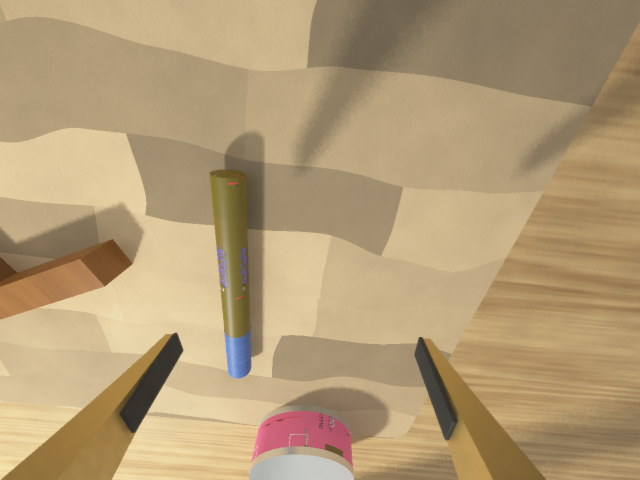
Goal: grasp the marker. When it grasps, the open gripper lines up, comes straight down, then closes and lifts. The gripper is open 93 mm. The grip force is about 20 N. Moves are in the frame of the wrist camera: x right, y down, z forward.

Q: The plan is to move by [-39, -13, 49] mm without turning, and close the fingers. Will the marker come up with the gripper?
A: Yes.

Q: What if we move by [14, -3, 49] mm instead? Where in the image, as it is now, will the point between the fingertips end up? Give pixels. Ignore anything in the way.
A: [328, 304]

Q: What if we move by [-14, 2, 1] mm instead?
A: [263, 348]

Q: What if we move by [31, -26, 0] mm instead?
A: [377, 278]
